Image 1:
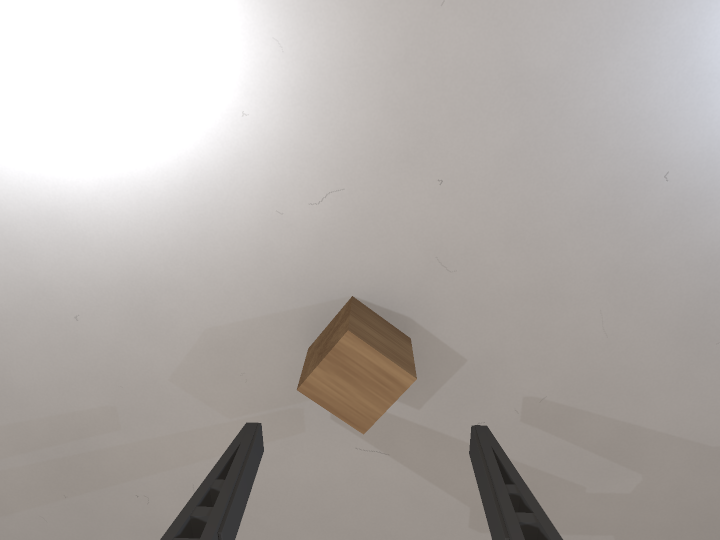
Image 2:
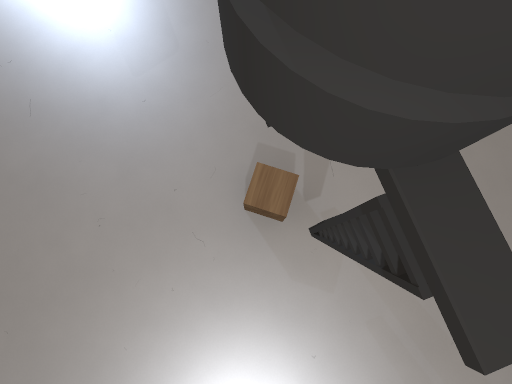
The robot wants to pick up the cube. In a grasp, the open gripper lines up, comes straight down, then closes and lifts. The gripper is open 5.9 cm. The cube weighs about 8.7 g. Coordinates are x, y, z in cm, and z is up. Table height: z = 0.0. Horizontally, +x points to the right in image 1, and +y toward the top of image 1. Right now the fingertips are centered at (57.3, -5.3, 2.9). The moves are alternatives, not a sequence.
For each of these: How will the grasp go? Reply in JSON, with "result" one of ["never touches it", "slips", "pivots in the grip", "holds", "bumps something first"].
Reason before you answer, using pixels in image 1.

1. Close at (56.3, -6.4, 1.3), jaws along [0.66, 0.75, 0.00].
Open fingertips: (280, 483) and (397, 372)
Their height above the table: 1.3 cm
Way in: a finger hits the cube at (402, 392).
Answer: {"result": "bumps something first"}

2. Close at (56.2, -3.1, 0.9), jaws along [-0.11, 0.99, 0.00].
Open fingertips: (319, 241) and (344, 412)
Their height above the table: 0.9 cm
Way in: clear.
The fingers overlap it by 1.6 cm from their tips.
They meet a corner or a slope.
That's too steep for friction to hold.
Answer: {"result": "slips"}

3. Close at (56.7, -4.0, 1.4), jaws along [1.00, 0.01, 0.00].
Open fingertips: (252, 369) and (445, 371)
Their height above the table: 1.4 cm
Way in: clear.
The fingers overlap it by 1.0 cm from their tips.
Width at the pads: 3.3 cm
Once gripped, the pads press on it head-on.
Weight: about 8.7 g
Center of mass: (357, 362), 0.2 cm horizontally from the middle of where it's gripped
The pads can hold that.
Answer: {"result": "holds"}

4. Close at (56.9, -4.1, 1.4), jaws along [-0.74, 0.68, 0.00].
Open fingertips: (279, 310) and (421, 426)
Their height above the table: 1.4 cm
Way in: clear.
The fingers overlap it by 1.0 cm from their tips.
Width at the pads: 2.5 cm
Once gripped, the pads press on it about 5° from head-on.
Weight: about 8.7 g
Center of mass: (357, 362), 0.2 cm horizontally from the middle of where it's gripped
The pads can hold that.
Answer: {"result": "holds"}

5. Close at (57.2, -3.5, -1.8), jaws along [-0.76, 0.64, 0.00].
Open fingertips: (302, 261) and (424, 357)
Their height above the table: -1.8 cm
Way in: a finger hits the table at (302, 268).
Answer: {"result": "bumps something first"}

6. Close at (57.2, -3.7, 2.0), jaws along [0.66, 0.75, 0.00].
Open fingertips: (301, 432) and (434, 301)
Their height above the table: 2.0 cm
Way in: clear.
The fingers overlap it by 0.5 cm from their tips.
Width at the pads: 2.4 cm
Once gripped, the pads press on it head-on.
Weight: about 8.7 g
Center of mass: (357, 362), 0.0 cm horizontally from the middle of where it's gripped
The pads can hold that.
Answer: {"result": "holds"}

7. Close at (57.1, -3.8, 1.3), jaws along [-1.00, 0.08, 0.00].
Open fingertips: (263, 355) and (455, 371)
Their height above the table: 1.3 cm
Way in: clear.
The fingers overlap it by 1.1 cm from their tips.
Width at the pads: 3.3 cm
Once gripped, the pads press on it head-on.
Weight: about 8.7 g
Center of mass: (357, 362), 0.0 cm horizontally from the middle of where it's gripped
The pads can hold that.
Answer: {"result": "holds"}

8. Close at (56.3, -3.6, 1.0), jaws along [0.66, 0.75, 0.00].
Open fingertips: (276, 410) and (398, 285)
Their height above the table: 1.0 cm
Way in: clear.
The fingers overlap it by 1.4 cm from their tips.
Width at the pads: 2.4 cm
Once gripped, the pads press on it head-on.
Weight: about 8.7 g
Center of mass: (357, 362), 0.9 cm horizontally from the middle of where it's gripped
The pads can hold that.
Answer: {"result": "holds"}
